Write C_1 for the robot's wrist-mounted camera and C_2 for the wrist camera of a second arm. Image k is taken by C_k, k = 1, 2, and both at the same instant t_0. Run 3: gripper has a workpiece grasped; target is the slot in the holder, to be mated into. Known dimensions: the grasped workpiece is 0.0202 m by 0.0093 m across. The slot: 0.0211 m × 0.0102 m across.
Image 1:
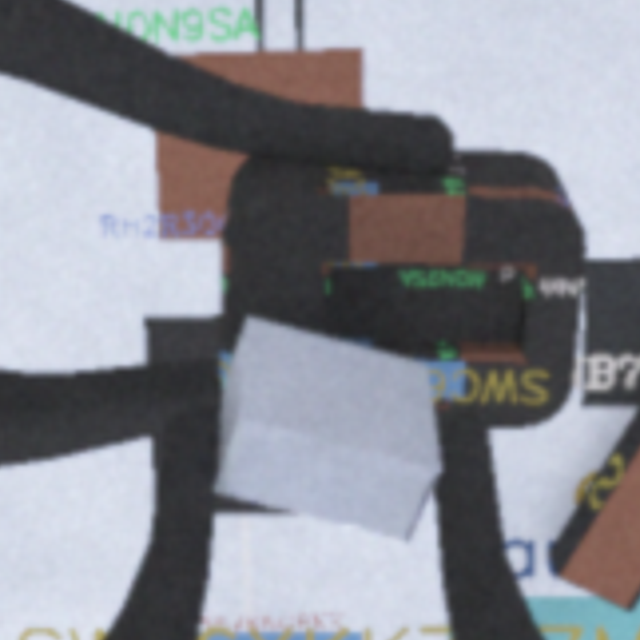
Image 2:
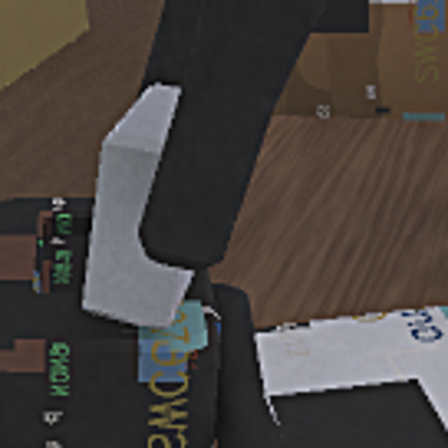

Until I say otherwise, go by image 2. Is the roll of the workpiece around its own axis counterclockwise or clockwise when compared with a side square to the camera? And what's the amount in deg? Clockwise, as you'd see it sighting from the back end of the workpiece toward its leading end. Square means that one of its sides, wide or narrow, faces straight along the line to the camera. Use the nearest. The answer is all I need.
9° clockwise
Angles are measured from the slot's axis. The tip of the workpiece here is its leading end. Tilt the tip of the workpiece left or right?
Right
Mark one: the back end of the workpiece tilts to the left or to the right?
right
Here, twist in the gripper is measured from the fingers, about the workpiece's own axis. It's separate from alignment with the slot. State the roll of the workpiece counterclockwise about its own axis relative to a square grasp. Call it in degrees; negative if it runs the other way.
-16
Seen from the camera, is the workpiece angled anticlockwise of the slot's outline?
No
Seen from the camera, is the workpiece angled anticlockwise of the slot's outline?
No
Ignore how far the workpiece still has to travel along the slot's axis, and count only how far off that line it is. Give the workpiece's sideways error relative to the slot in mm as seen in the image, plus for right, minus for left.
+7.2 mm
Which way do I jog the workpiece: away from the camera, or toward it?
away
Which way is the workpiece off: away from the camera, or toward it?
toward
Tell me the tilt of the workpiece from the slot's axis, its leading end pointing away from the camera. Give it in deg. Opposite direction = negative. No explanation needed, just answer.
0
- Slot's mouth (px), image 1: (426, 312)
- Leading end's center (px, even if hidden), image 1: (324, 370)
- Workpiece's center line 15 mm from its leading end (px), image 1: (325, 453)
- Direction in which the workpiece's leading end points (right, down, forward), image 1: [0.06, -0.46, 0.88]
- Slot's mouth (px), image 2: (84, 248)
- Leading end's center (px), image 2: (145, 285)
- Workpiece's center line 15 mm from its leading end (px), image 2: (163, 160)
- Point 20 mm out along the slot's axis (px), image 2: (85, 90)
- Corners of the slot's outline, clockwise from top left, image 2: (44, 212), (123, 213), (130, 290), (38, 289)
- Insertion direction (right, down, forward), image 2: [0.00, 0.93, 0.36]
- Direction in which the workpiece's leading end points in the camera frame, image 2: [-0.10, 0.93, 0.36]
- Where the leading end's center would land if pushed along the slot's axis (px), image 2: (145, 291)
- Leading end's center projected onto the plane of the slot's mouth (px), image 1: (324, 366)
